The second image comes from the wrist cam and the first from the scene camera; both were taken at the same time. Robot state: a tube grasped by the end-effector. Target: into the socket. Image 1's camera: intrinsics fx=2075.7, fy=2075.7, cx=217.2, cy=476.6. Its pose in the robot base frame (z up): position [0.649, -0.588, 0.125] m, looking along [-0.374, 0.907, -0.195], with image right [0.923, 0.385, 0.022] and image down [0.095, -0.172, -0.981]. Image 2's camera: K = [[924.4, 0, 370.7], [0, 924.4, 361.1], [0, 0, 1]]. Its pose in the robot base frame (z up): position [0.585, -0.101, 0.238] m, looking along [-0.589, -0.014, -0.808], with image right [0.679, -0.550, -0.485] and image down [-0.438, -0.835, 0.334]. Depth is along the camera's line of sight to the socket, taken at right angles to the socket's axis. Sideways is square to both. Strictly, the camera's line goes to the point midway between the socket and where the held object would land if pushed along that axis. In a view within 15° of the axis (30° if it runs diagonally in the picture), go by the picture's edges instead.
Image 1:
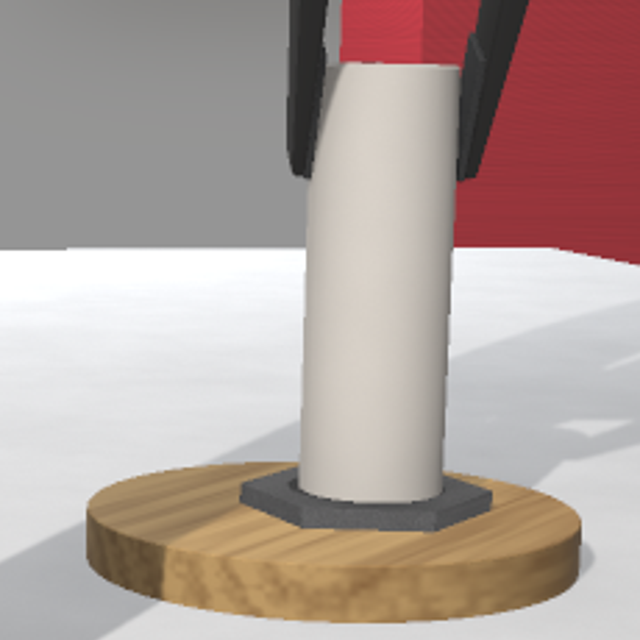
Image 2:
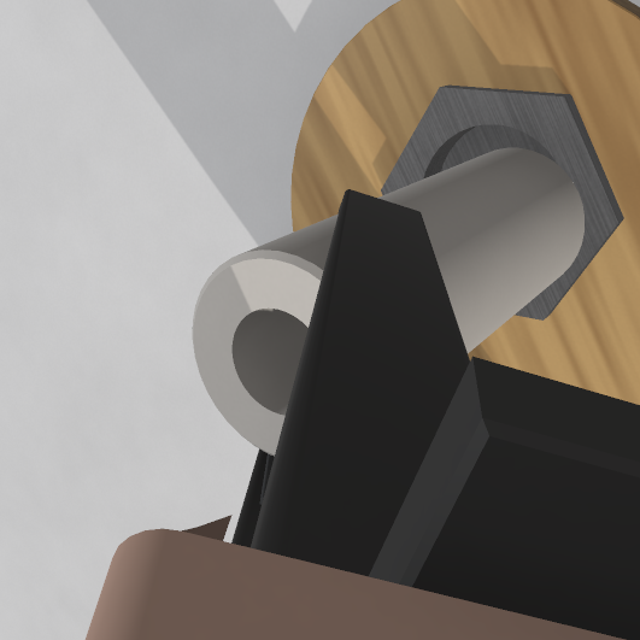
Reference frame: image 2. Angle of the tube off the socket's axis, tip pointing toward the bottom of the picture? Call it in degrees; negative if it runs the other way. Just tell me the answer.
0
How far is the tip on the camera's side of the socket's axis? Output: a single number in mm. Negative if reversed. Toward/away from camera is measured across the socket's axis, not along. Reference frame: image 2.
3.9
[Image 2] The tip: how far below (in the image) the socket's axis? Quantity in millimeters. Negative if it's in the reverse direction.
6.0
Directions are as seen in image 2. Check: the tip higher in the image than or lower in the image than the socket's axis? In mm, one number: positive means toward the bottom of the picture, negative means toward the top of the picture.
6.0
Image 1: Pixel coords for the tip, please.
x=370, y=487
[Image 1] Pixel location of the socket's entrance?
x=366, y=486
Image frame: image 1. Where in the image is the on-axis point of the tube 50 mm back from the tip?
x=377, y=291
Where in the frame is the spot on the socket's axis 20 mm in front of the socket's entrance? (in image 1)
x=368, y=410
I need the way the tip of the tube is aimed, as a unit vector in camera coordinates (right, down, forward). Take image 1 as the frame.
[-0.02, 0.98, 0.20]
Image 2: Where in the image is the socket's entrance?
x=492, y=205
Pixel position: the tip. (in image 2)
x=513, y=220
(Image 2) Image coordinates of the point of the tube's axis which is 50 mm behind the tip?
x=428, y=272
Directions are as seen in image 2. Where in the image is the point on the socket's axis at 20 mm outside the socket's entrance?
x=460, y=222
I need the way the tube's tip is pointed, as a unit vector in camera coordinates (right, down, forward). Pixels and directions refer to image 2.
[0.48, -0.34, 0.81]
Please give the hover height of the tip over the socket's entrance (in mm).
1.3 mm
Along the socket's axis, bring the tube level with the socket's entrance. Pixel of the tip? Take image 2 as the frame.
x=515, y=219
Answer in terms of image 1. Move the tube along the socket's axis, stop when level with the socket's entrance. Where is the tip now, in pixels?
x=370, y=492
